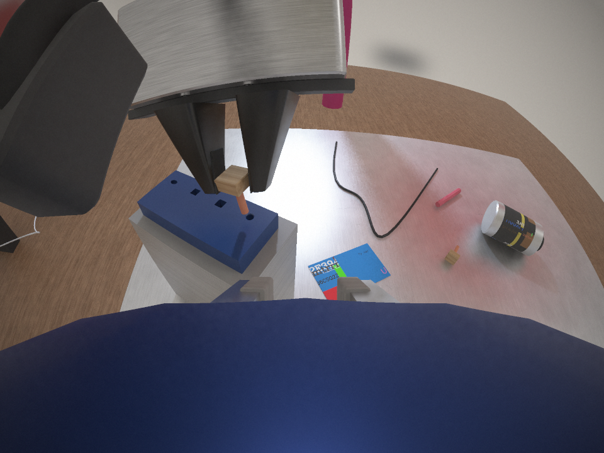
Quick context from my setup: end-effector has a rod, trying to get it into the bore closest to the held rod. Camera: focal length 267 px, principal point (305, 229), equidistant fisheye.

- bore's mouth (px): (249, 216)
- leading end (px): (245, 211)
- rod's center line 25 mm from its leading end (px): (234, 179)
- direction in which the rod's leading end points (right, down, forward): [0.08, 0.67, 0.73]
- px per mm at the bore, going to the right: 1.6
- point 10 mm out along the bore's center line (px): (248, 205)
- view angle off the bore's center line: 44°
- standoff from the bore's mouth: 6.5 mm
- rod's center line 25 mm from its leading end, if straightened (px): (240, 180)
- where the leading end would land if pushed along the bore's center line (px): (246, 219)
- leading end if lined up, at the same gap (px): (248, 209)
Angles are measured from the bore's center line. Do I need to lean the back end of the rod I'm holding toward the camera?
Yes.
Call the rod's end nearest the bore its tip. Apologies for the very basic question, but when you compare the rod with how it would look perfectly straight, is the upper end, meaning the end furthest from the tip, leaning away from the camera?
Yes
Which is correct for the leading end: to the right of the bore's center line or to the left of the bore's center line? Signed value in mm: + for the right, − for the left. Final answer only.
-2.5
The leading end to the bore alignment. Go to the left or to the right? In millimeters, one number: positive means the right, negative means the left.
2.5
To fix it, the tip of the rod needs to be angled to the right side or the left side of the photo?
It needs to be angled to the left side.
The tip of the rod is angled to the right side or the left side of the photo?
It is angled to the right side.
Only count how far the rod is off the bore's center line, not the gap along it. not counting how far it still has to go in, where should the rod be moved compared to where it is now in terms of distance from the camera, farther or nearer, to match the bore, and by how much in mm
farther, 1.5 mm
